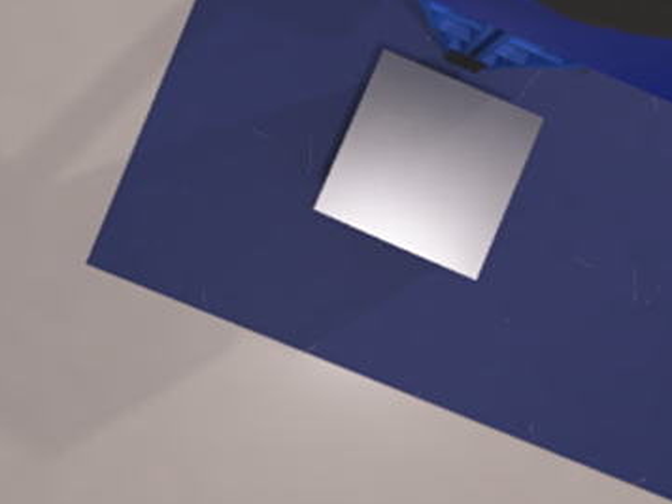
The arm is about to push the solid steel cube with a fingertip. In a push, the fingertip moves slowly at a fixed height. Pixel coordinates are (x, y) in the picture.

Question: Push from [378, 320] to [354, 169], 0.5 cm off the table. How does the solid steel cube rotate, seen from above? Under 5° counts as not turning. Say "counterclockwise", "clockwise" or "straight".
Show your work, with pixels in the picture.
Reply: In the picture, it goes mostly up.
The center of mass is at [421, 164]. Projected to the push's height, it's at [416, 165].
The push's line passes left of the center of mass.
Pushing up, left of the center of mass, turns it clockwise.
Answer: clockwise
